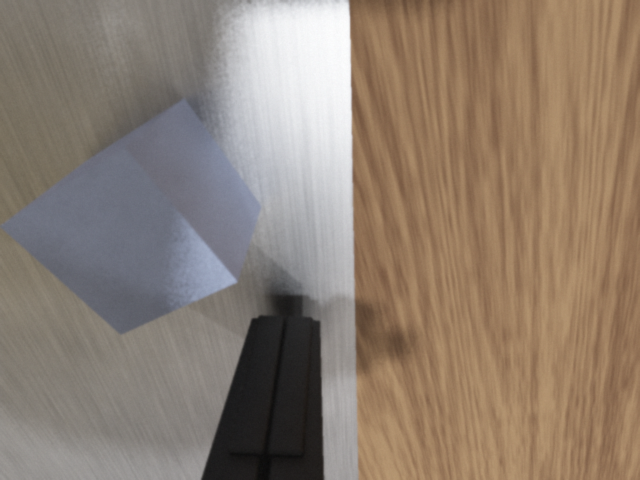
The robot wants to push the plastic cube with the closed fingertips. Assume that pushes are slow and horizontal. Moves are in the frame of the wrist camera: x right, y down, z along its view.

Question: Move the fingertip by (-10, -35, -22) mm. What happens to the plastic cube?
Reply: It slides, and turns counterclockwise by about 40° (seen from above).

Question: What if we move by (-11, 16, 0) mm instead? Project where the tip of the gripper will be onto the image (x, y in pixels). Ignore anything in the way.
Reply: (246, 406)
